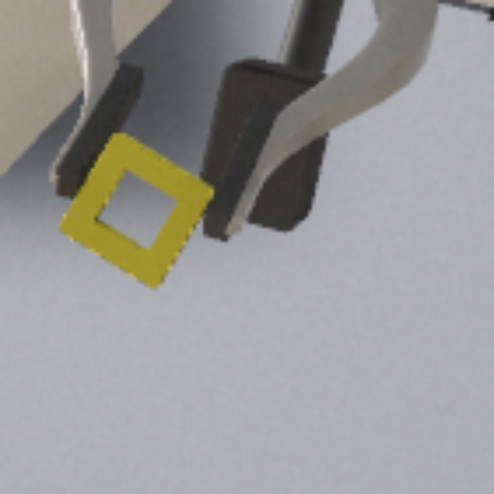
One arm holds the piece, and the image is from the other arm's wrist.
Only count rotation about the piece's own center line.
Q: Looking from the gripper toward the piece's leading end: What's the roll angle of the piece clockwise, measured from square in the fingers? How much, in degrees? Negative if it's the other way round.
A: -17

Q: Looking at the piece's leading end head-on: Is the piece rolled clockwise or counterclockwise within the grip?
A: clockwise

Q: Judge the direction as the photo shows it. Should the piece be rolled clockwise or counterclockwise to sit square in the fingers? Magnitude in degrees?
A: counterclockwise, 17°

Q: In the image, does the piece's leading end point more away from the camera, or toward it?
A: toward

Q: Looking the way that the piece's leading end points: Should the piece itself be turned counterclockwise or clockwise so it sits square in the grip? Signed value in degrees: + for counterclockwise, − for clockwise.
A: -17
